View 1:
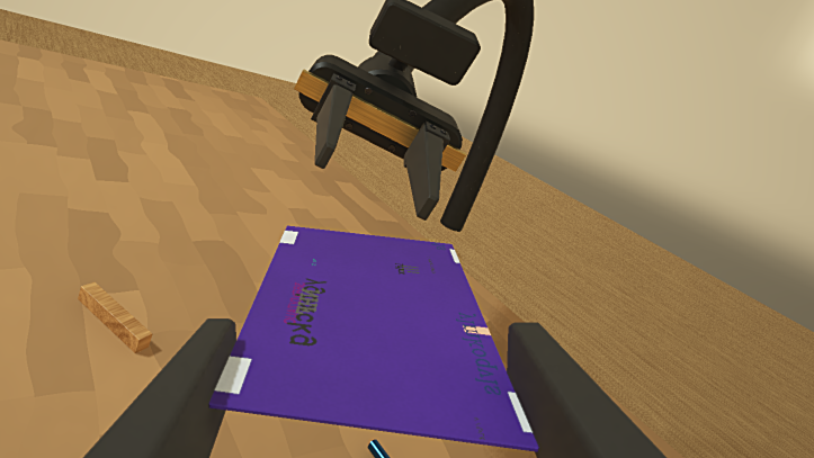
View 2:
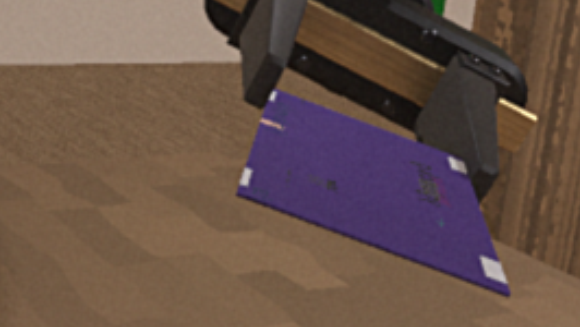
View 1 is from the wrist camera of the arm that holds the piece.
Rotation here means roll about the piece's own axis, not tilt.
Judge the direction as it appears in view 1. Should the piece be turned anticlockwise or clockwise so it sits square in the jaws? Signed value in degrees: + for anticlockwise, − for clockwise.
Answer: 7
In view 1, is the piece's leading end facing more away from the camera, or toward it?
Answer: Away
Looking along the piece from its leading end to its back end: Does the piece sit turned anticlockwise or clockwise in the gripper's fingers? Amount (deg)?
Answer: Anticlockwise, 7°
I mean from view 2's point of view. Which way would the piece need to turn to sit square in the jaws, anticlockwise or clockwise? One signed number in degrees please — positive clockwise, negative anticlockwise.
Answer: 7
